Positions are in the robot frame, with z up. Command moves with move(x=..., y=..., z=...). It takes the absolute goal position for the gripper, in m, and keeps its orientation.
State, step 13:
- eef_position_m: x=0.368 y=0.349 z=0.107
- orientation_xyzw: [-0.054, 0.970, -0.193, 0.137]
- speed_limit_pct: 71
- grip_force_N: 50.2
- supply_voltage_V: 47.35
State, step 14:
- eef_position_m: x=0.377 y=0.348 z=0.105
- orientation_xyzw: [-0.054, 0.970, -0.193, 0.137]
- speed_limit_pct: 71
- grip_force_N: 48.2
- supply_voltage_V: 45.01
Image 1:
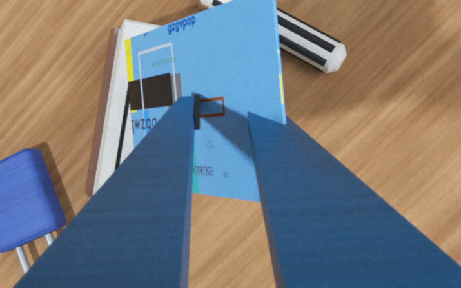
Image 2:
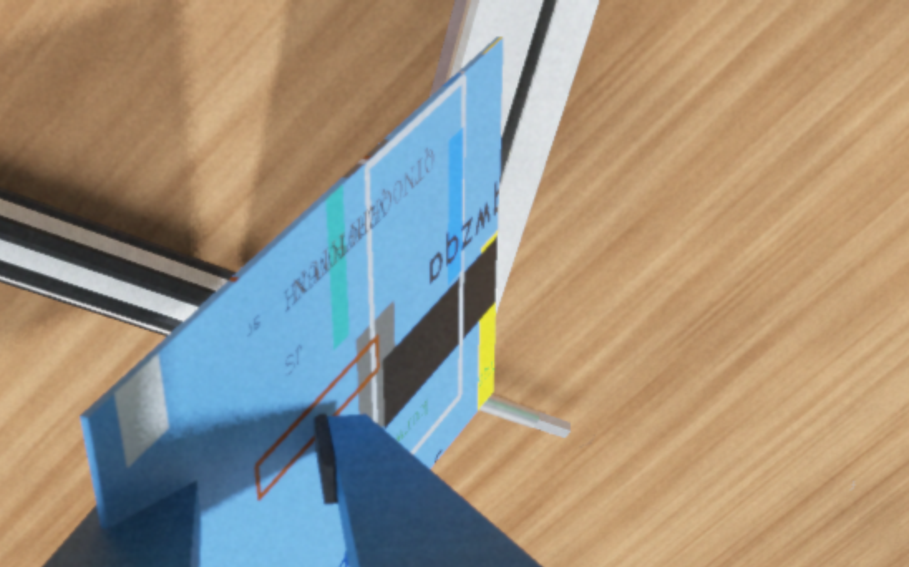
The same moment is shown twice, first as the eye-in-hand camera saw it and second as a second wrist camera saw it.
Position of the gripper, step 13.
x=0.368 y=0.349 z=0.107

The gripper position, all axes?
x=0.377 y=0.348 z=0.105
